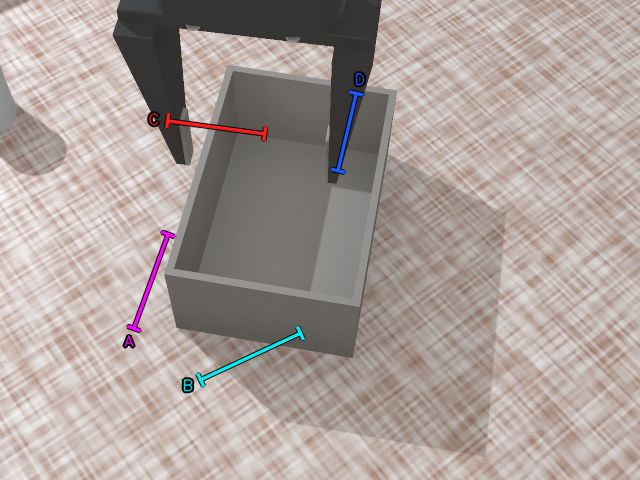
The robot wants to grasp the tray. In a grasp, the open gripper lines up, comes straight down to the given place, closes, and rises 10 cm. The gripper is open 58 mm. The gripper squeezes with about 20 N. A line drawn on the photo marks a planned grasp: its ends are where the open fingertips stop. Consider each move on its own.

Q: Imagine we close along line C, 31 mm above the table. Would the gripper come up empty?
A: No.

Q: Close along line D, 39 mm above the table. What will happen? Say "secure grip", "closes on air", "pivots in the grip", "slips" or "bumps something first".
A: secure grip
